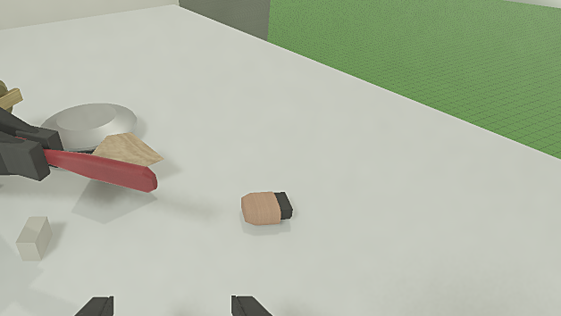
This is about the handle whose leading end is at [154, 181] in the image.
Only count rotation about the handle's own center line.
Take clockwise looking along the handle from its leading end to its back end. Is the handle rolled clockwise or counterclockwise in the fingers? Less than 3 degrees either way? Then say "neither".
counterclockwise
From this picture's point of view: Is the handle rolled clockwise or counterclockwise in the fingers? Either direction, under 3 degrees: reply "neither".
counterclockwise
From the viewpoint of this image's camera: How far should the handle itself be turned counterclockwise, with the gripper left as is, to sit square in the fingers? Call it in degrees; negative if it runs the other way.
-7
